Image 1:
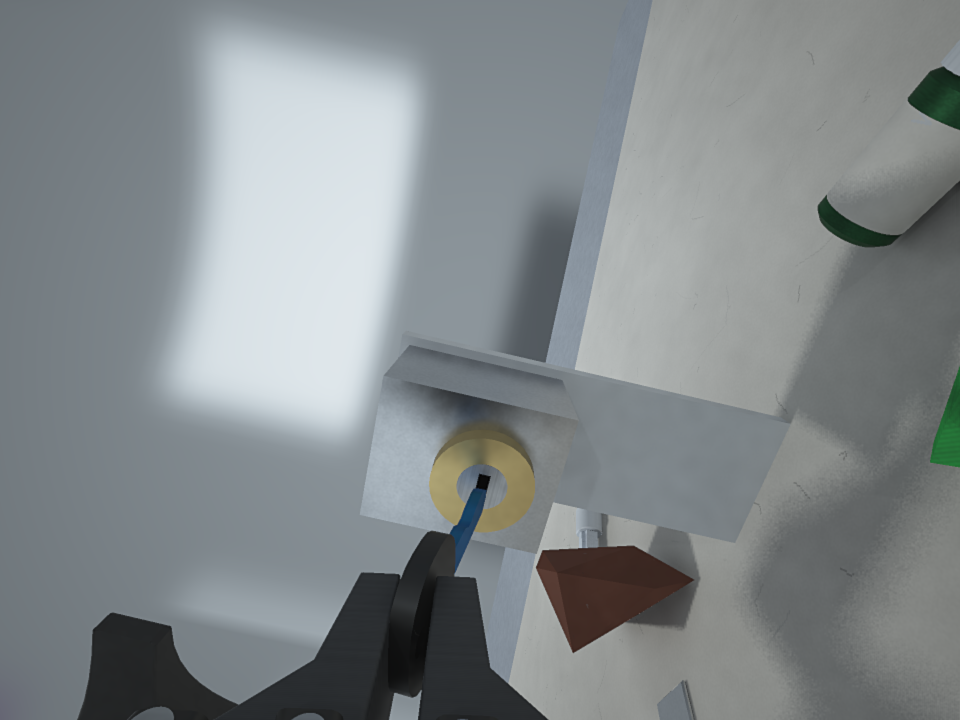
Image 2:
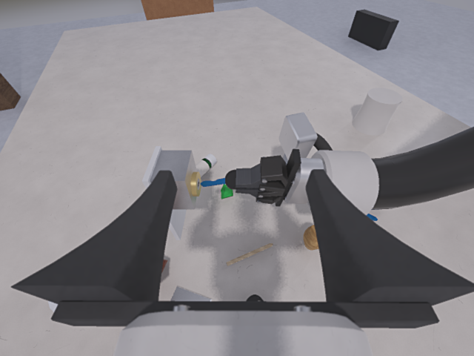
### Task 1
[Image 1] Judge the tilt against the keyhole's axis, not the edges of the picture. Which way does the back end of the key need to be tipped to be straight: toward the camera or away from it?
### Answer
The back end needs to be tipped away from the camera.
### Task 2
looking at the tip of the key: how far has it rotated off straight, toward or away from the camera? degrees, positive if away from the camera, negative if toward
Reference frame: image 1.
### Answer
+2.6°
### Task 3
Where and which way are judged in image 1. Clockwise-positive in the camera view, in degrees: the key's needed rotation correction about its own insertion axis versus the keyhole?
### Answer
9.5°
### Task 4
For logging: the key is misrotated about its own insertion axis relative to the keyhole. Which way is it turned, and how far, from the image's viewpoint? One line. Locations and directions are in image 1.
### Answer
counterclockwise 9.5 degrees
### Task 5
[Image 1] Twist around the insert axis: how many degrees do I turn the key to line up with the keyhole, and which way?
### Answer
9.5°, clockwise
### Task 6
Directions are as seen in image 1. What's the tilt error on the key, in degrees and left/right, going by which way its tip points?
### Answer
11.4° right
